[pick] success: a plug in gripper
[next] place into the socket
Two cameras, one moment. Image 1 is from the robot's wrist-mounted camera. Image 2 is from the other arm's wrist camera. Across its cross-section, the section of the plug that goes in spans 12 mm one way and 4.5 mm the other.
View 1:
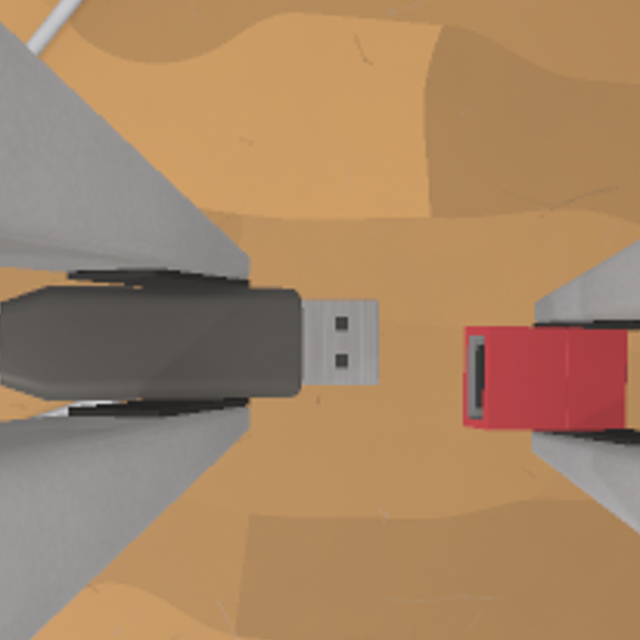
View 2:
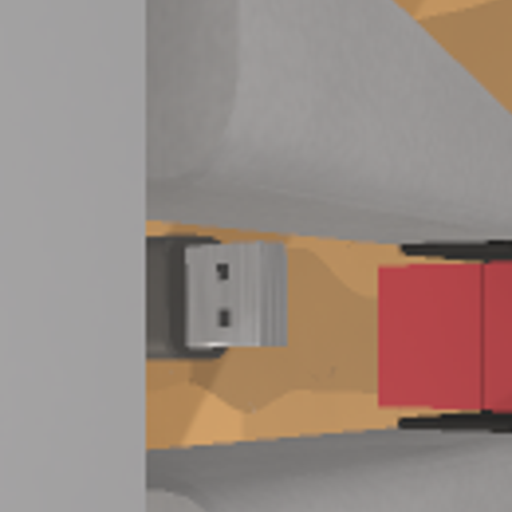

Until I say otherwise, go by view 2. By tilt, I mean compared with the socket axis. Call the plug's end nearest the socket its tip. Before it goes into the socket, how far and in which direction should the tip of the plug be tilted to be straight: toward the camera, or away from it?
3° away from the camera

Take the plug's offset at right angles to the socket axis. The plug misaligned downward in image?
No

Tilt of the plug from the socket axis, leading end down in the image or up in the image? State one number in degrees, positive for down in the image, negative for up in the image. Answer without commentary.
-1

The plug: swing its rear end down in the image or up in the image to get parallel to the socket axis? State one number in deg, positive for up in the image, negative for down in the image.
1

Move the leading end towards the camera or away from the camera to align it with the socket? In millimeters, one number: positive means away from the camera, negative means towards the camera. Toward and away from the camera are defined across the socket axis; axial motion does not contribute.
0.8
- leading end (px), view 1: [374, 342]
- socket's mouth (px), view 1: [475, 377]
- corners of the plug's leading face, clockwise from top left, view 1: [369, 301], [379, 299], [379, 384], [369, 383]
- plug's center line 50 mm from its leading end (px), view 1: [12, 343]
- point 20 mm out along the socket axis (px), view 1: [350, 375]
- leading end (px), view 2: [274, 293]
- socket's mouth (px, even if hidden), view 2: [399, 336]
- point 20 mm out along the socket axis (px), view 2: [259, 335]
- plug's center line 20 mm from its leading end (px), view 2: [153, 299]
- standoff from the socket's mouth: 16.8 mm
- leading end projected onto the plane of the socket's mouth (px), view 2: [394, 292]
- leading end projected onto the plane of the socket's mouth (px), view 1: [479, 344]
